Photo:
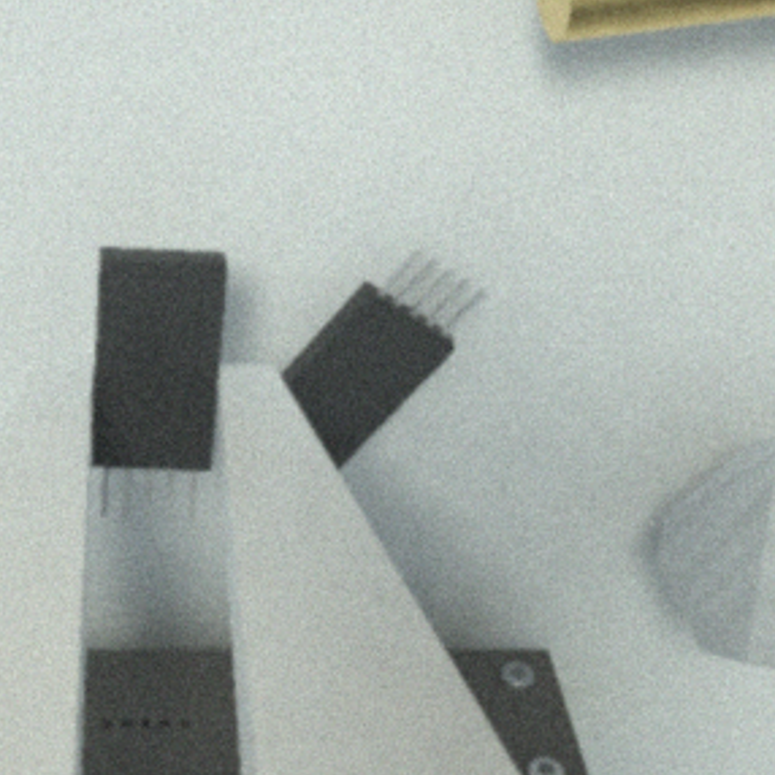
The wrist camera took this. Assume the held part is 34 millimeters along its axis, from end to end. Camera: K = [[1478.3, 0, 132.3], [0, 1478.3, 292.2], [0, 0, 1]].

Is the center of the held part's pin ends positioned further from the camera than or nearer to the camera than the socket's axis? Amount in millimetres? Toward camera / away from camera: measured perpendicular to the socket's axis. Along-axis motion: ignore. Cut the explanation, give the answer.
Further, 0.9 mm
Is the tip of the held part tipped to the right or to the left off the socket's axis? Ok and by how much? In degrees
Left, 3 degrees
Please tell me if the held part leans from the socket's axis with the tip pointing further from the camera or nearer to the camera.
Nearer
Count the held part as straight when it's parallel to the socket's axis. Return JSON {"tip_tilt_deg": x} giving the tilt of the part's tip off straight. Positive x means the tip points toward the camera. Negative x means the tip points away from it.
{"tip_tilt_deg": 7}
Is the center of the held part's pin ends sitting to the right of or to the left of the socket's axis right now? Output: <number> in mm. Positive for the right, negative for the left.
0.0
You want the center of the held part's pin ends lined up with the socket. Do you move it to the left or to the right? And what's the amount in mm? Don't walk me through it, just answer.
0.0 mm
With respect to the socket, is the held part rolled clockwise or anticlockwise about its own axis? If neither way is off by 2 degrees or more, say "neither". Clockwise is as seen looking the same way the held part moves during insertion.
neither
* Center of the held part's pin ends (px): [147, 517]
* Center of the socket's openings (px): [146, 723]
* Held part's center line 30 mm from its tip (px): [161, 284]
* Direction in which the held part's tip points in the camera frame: [-0.05, 0.90, 0.43]
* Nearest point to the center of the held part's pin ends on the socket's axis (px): [147, 522]
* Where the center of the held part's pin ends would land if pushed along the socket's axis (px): [146, 717]
